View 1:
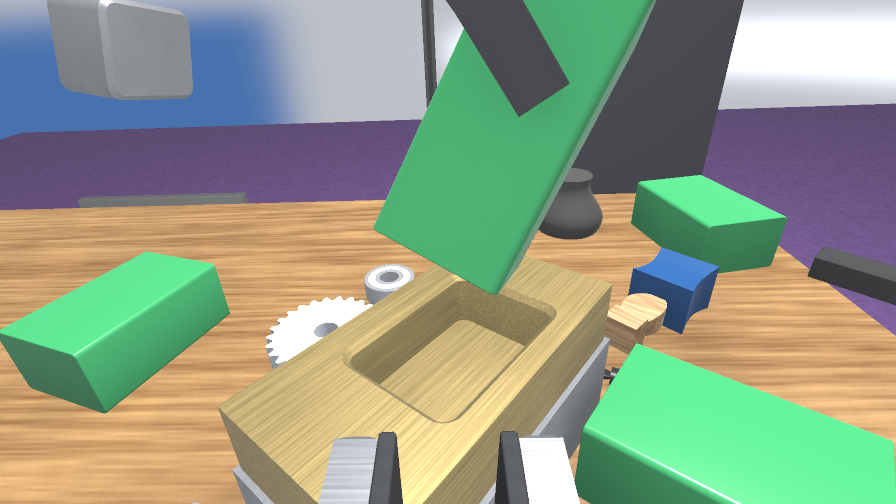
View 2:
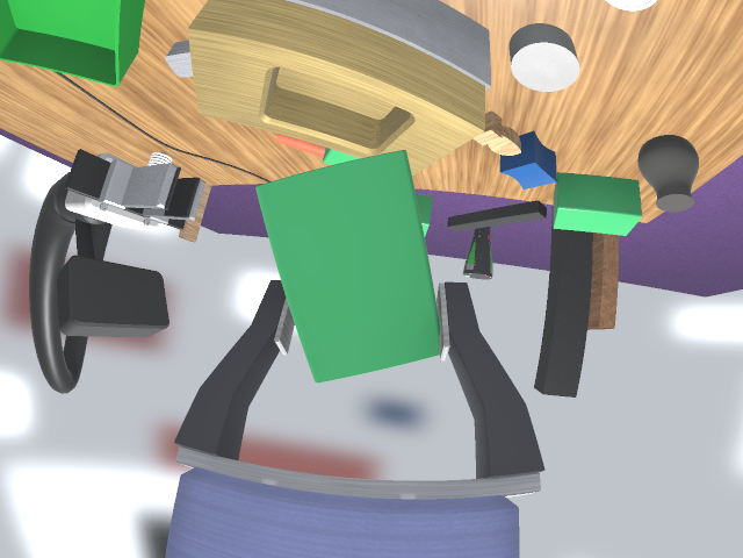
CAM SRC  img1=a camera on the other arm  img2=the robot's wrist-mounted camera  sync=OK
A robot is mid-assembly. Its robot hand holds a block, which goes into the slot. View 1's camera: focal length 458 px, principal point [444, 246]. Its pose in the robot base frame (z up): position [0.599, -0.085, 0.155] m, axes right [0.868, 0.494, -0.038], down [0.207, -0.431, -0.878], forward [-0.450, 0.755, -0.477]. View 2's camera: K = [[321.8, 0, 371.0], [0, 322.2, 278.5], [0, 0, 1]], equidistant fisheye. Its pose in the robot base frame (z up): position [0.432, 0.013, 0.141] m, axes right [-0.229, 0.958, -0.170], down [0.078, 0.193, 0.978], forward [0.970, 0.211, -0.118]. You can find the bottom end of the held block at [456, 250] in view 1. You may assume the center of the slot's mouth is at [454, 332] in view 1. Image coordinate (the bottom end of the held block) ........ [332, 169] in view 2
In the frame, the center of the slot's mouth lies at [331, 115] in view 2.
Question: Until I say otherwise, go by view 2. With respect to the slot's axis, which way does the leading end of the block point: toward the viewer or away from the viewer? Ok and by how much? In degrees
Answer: Toward, 18°

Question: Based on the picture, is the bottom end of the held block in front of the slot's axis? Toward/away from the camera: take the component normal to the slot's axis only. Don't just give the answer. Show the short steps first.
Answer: View 2: leading end at [332, 169], slot at [331, 115]
View 1: leading end at [456, 250], slot at [454, 332]
Let g be the gap along the axis, d the offset away from view 2's camera, and s the offset to the right in view 2
s ≈ 5.6 mm
In view 2 it looks 19.5 mm out along the axis: 0.83 g + 0.56 d - 0.01 s = 19.5
In view 1 it looks 1.2 mm across the axis (right is positive): 0.87 d + 0.5 s = 1.2
Solving: g = 24.8 mm, d = -1.8 mm
So: Yes

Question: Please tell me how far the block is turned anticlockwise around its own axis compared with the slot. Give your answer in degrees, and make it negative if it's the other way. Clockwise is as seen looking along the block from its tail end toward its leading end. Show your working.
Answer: Across its leading end, its midline runs from [266, 187] to [399, 155]
Matched to the slot, that would run from [264, 185] to [392, 158]
So it's rolled about 20° anticlockwise
So: +20

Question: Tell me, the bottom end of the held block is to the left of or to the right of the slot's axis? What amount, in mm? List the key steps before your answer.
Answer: Leading end at [332, 169], slot at [331, 115]
Gap along the axis ≈ 24.8 mm
Pushed straight in, it lands at [345, 116]
Its miss has a component of 13.9 px to the right
Scale that way ≈ 2.47 px/mm
Offset = 13.9 / 2.47 = 5.6 mm
So: Right, 5.6 mm

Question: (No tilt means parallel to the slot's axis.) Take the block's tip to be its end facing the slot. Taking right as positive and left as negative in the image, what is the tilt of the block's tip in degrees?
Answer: -27°

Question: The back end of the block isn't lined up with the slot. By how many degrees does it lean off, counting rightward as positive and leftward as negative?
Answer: +27°

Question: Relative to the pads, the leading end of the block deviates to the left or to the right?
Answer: Left

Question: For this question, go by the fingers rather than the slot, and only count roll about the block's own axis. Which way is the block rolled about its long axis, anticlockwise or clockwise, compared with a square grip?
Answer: Clockwise
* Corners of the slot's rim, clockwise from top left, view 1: [343, 356], [460, 273], [554, 310], [446, 422]
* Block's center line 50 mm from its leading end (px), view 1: [538, 86]
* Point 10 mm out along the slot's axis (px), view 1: [454, 305]
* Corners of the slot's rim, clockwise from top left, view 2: [272, 68], [413, 117], [374, 154], [262, 119]
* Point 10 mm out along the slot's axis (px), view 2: [325, 135]
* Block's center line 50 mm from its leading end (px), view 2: [362, 295]
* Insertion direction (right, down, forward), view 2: [0.17, -0.98, 0.12]
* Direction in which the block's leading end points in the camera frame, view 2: [-0.22, -0.94, -0.27]
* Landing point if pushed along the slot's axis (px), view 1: [458, 320]
